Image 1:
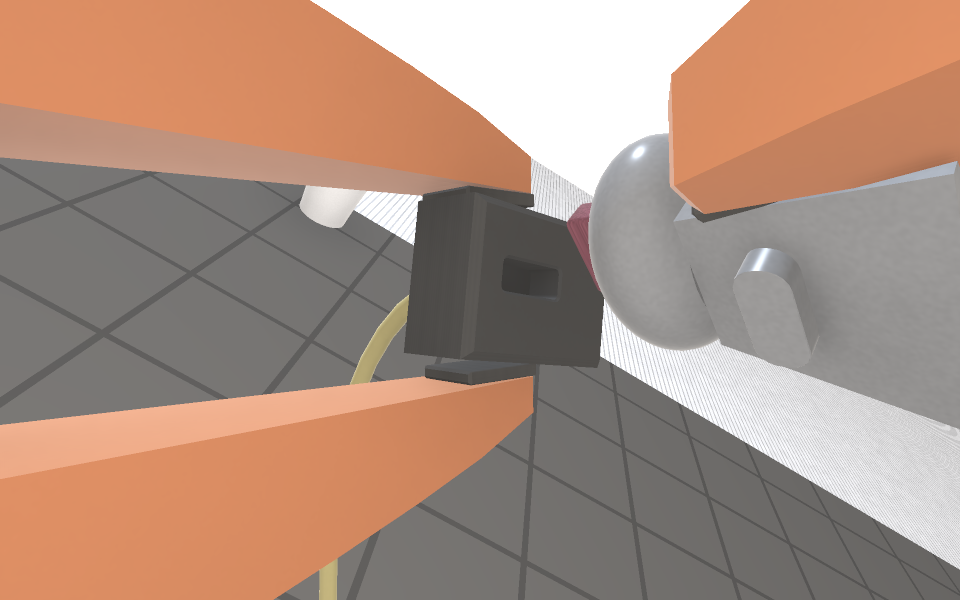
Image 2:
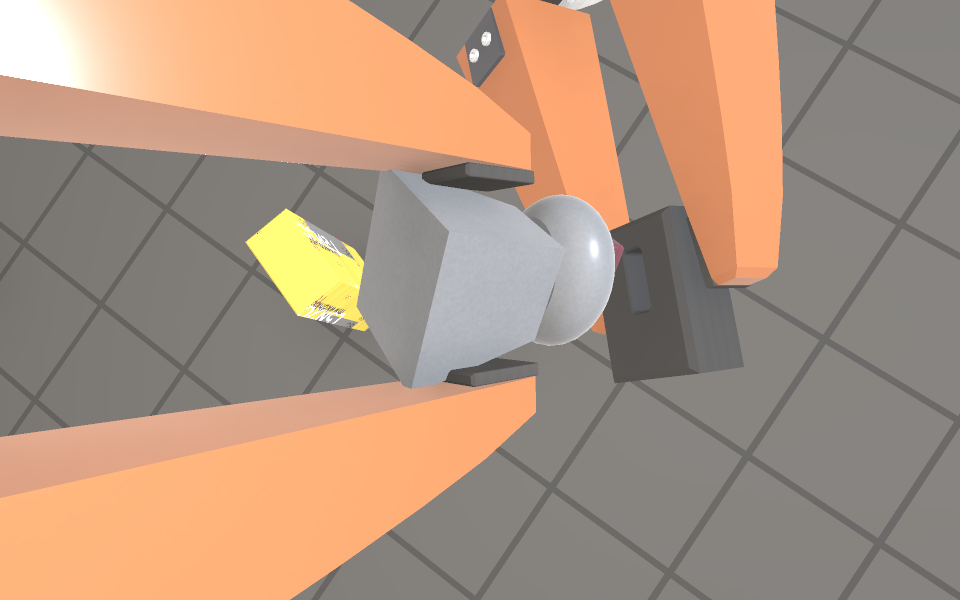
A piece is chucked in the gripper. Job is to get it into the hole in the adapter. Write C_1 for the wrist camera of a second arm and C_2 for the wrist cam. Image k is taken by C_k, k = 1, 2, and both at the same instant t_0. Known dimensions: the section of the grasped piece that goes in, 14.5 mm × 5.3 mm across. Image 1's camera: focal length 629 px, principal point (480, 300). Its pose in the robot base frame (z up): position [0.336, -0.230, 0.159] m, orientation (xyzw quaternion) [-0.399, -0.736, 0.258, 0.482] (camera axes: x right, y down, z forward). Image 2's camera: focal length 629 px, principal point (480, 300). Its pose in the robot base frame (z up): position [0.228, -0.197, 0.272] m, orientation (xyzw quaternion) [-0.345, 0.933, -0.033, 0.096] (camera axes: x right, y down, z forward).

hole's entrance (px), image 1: (533, 279)
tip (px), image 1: (590, 249)
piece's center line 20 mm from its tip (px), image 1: (712, 242)
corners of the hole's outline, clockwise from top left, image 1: (505, 256), (561, 269), (558, 300), (502, 290)
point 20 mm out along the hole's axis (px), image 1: (634, 277)
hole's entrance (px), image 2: (636, 280)
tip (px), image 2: (606, 270)
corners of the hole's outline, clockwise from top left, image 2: (622, 252), (639, 246), (650, 309), (633, 313)
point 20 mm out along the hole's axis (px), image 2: (569, 282)
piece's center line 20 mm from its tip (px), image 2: (531, 272)
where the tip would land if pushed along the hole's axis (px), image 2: (648, 269)
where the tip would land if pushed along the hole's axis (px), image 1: (529, 252)
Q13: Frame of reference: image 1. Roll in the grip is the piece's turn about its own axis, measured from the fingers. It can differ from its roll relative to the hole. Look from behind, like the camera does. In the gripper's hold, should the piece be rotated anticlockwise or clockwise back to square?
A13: It should be rotated anticlockwise by 31 degrees.
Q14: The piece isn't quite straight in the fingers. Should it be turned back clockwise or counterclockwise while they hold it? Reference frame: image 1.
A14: It should be turned back counterclockwise, 31 degrees.
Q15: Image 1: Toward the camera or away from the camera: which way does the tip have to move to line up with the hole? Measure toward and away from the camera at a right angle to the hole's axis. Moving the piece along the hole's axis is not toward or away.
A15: away
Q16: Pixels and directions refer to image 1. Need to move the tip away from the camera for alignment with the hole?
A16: yes
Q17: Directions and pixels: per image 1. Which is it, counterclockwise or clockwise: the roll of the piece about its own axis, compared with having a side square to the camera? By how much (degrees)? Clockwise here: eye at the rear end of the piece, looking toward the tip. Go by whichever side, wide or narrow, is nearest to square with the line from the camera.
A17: 36° counterclockwise
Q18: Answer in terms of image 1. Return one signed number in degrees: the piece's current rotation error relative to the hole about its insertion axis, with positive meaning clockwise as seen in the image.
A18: 43
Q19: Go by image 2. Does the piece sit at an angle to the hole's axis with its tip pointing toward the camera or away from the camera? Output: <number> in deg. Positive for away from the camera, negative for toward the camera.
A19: 0
